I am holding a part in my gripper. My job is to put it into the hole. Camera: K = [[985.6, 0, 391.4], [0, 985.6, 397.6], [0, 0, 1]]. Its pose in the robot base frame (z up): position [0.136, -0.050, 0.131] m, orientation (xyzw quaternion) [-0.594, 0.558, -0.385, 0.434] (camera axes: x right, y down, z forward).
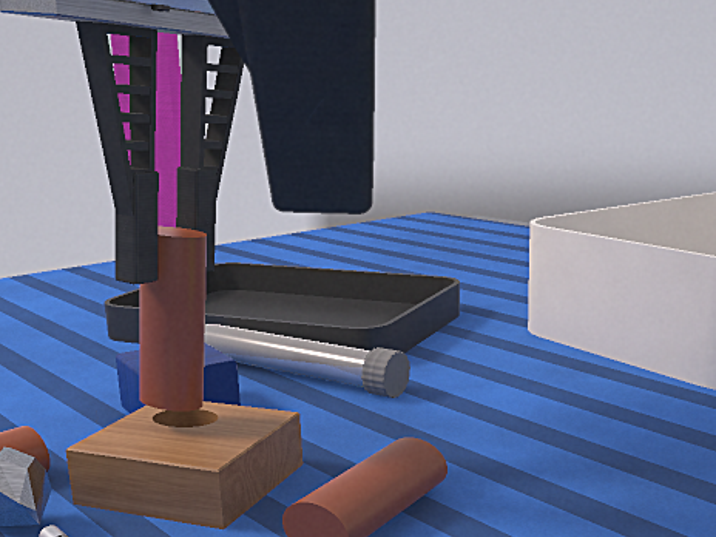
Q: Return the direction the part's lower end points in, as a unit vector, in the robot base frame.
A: [-0.03, 0.10, -0.99]

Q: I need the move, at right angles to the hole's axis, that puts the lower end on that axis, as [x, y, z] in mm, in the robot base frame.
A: [7.2, -1.8, 0.0]

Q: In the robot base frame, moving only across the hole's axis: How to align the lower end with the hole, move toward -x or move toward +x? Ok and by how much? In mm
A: 7.2 mm +x

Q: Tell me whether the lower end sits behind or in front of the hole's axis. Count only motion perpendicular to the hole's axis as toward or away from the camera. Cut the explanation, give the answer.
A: In front

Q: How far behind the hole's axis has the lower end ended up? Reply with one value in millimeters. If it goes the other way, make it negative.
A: -6.2

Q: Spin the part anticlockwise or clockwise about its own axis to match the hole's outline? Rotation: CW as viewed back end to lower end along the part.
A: Anticlockwise

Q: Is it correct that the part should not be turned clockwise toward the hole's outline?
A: Yes

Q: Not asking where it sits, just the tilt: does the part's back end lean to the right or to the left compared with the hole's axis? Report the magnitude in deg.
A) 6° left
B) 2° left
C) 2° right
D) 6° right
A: D
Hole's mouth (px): (185,417)
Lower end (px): (171,401)
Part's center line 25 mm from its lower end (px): (172,326)
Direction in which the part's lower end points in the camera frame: [-0.08, 0.95, 0.30]

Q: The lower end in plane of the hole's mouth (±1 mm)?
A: No
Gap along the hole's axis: 8.3 mm
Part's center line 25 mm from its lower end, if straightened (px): (163,326)
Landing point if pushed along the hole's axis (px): (173,425)
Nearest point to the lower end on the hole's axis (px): (182,394)
